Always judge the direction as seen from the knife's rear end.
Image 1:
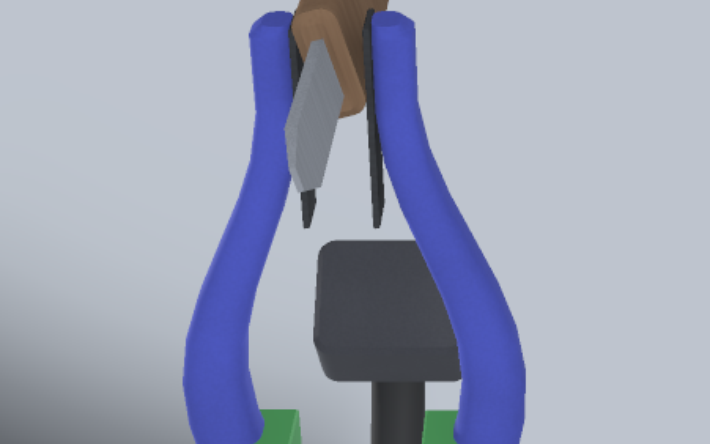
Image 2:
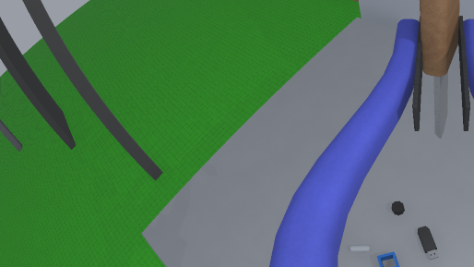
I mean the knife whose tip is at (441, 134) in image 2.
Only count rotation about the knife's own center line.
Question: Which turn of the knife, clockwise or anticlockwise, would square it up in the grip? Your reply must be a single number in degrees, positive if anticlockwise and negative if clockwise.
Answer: 15
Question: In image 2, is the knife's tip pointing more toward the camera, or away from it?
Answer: away
